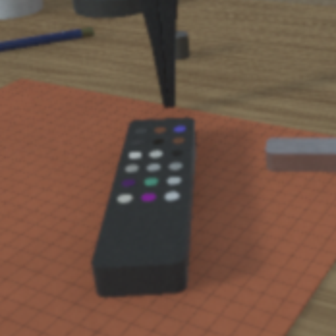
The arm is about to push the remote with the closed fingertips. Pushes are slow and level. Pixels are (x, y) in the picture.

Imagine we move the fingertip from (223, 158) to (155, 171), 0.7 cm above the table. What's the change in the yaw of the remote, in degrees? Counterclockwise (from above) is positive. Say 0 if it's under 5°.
16
